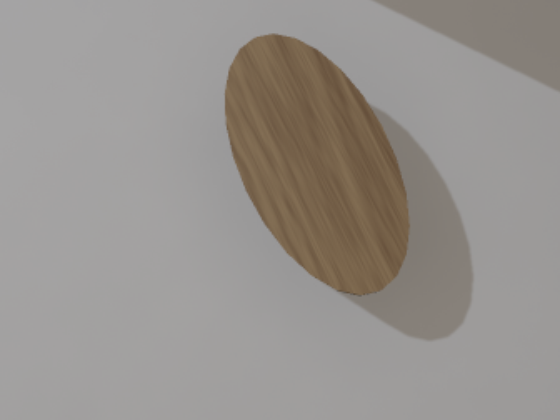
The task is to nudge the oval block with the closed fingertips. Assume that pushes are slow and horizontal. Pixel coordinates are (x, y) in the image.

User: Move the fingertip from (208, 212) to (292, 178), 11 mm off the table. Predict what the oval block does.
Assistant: It slides along with almost no turn.
